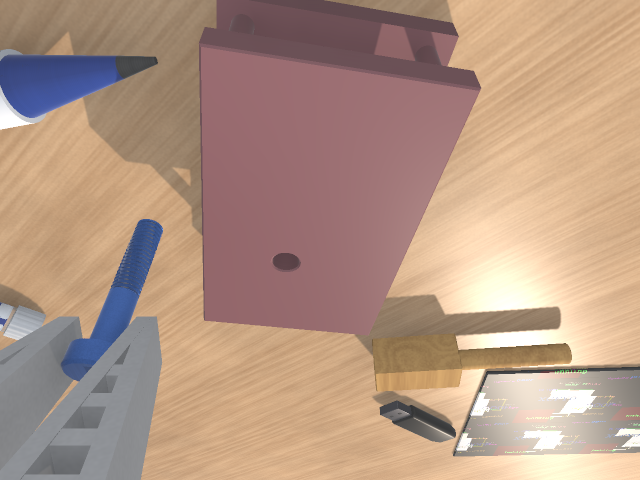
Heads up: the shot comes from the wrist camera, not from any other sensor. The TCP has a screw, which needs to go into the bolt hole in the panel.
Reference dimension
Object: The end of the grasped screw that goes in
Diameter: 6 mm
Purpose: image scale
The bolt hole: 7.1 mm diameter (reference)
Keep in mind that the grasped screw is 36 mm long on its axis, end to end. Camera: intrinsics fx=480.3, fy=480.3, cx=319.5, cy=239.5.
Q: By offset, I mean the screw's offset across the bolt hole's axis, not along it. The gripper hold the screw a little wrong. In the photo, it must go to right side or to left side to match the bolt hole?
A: Right side
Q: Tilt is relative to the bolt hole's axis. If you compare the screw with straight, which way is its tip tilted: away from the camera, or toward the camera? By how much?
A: Toward the camera, 4 degrees
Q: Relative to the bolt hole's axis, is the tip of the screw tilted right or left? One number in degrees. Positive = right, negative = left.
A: +3
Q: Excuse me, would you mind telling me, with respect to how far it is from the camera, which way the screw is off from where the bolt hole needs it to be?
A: Too near the camera
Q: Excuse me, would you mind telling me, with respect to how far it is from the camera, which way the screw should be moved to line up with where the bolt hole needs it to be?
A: Farther from the camera
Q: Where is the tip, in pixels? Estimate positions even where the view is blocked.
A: (150, 226)
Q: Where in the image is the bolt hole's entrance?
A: (285, 262)
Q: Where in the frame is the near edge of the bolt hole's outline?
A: (288, 254)
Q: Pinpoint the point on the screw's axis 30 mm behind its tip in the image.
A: (103, 347)
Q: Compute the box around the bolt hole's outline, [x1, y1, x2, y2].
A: [272, 253, 299, 271]
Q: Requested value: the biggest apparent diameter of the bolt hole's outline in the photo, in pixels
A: 27 px
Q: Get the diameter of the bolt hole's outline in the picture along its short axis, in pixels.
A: 17 px
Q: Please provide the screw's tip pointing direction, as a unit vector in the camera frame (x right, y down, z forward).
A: [0.07, -0.77, 0.63]
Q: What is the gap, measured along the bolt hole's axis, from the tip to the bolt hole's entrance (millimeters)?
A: 4.7 mm
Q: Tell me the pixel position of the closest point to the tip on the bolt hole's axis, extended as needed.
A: (284, 276)
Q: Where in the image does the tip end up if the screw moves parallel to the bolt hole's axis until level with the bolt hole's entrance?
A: (155, 212)
